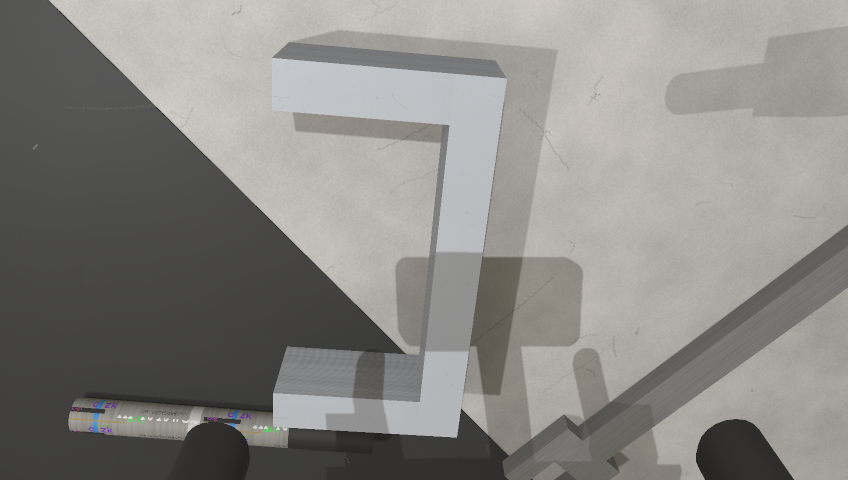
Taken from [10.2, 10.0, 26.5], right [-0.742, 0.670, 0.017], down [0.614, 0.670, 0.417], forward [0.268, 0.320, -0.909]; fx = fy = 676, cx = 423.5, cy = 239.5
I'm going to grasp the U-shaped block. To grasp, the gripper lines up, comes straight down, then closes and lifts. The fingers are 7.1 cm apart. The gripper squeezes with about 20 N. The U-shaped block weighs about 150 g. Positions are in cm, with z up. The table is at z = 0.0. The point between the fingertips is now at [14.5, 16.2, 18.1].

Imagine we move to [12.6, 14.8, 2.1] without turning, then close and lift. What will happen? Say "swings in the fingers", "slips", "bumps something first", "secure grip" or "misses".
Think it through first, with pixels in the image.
Open fingertips: [355, 86] and [552, 87]
Their height above the table: 2.1 cm
Way in: a finger hits the U-shaped block at [340, 82].
Answer: bumps something first
